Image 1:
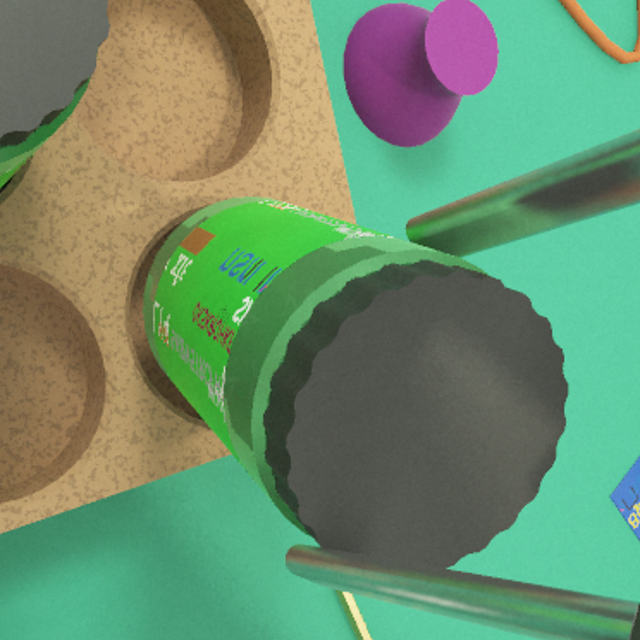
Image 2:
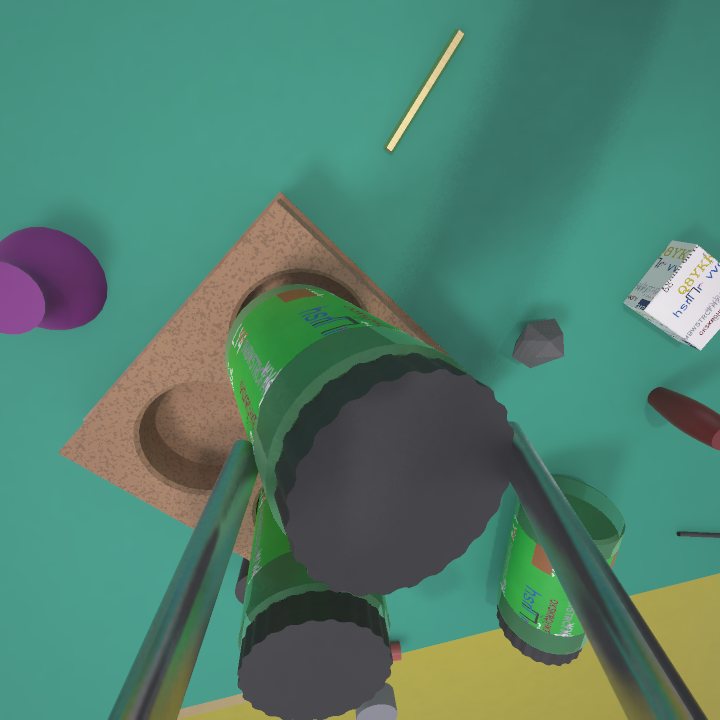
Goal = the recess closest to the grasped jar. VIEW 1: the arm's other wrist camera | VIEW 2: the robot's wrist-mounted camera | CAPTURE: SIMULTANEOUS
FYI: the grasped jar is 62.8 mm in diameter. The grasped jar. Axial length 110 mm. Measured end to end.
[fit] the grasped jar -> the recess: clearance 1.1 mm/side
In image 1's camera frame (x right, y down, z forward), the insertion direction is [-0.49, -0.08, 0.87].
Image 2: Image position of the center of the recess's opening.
(302, 340)
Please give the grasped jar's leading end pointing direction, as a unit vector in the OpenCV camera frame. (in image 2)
[-0.39, -0.30, 0.87]
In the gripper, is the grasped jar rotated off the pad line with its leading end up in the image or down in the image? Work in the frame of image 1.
Up
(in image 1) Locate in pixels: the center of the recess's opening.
(235, 319)
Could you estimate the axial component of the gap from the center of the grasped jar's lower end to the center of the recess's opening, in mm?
9.3
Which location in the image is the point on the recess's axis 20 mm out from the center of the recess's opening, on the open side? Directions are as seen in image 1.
(264, 316)
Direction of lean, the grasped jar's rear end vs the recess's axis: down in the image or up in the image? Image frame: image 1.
Down
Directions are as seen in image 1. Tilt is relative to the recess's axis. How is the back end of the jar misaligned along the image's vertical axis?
Tilted down
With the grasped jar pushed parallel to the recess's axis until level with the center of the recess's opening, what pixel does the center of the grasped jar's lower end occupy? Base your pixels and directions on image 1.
(235, 307)
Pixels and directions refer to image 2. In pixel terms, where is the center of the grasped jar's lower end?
(295, 351)
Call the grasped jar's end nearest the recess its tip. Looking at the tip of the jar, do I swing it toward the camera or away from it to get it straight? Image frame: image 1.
Toward
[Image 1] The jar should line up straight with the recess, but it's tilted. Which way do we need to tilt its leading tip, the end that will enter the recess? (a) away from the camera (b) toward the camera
b
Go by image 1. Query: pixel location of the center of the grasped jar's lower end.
(247, 305)
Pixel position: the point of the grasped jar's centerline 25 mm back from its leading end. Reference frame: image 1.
(277, 325)
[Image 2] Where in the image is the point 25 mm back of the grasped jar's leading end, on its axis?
(310, 369)
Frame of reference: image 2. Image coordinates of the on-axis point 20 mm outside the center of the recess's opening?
(302, 355)
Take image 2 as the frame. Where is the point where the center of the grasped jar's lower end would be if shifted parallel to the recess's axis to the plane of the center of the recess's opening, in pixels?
(296, 344)
